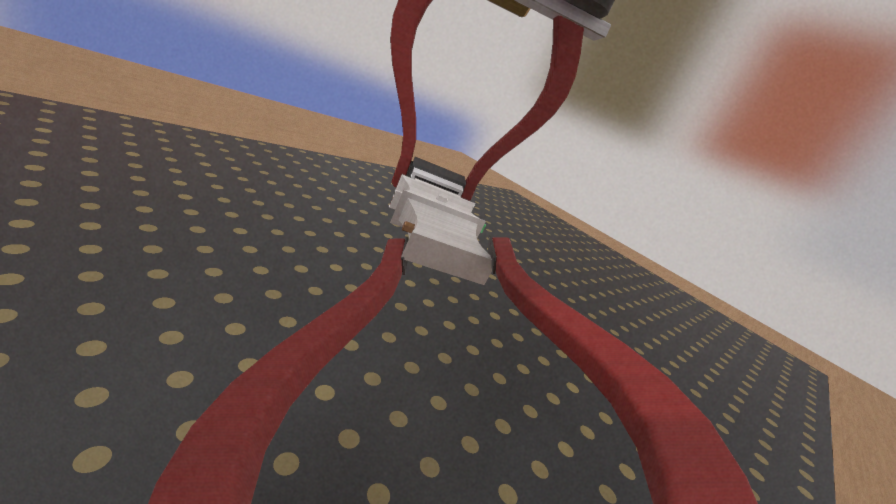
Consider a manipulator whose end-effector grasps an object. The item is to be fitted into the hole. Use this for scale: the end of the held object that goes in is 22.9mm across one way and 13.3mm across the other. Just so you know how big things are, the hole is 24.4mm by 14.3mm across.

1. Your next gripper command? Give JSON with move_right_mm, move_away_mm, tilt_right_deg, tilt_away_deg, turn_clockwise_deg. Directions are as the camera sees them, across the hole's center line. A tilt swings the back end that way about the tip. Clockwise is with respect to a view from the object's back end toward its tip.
{"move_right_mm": 0.0, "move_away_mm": 4.2, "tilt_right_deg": -8, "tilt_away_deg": 1, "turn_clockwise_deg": -2}
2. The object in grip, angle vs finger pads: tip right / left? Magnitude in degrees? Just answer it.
7.8° left
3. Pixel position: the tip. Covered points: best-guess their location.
(432, 199)
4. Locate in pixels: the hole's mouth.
(432, 196)
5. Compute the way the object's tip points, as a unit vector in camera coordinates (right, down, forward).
[-0.14, -0.46, 0.87]
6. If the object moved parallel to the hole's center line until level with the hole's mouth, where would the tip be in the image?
(433, 188)
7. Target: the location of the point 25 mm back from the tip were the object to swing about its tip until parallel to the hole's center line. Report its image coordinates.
(430, 220)
